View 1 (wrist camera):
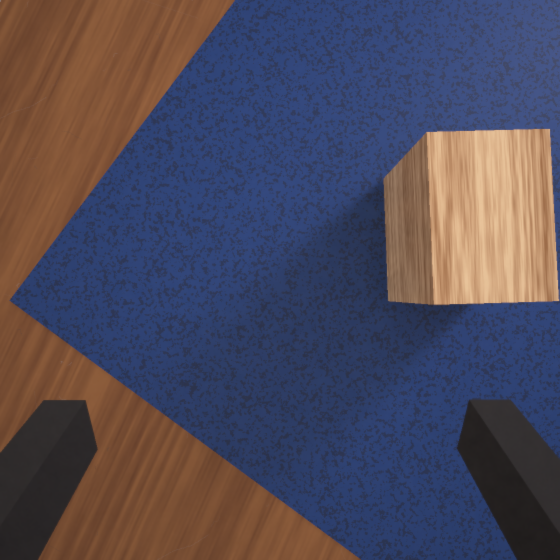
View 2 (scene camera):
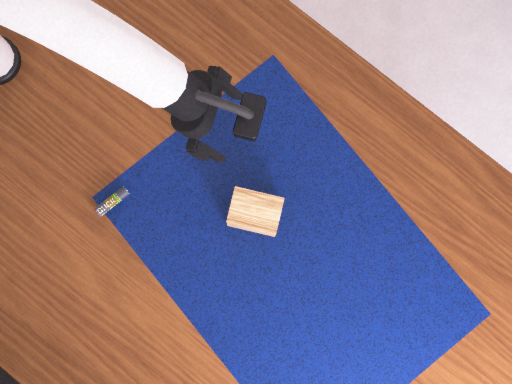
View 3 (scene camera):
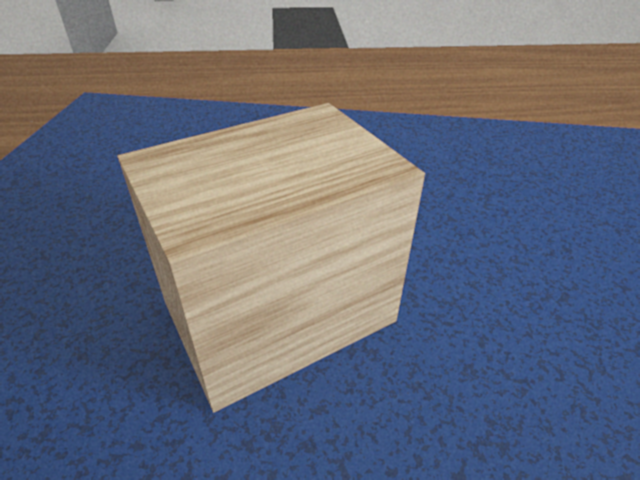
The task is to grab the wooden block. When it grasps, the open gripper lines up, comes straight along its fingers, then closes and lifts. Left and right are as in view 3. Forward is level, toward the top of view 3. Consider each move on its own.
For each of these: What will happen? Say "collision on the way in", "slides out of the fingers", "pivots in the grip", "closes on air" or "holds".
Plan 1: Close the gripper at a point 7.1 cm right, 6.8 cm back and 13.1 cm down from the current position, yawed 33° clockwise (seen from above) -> slides out of the fingers
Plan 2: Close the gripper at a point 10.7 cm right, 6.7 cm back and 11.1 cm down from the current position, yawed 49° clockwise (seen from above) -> collision on the way in
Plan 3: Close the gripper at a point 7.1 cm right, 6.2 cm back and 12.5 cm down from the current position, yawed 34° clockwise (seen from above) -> slides out of the fingers
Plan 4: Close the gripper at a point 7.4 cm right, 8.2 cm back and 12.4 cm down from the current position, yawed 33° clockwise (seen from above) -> slides out of the fingers
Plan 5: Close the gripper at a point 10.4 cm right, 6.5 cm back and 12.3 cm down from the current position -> holds
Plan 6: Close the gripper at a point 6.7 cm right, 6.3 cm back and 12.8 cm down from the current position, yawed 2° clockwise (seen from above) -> collision on the way in
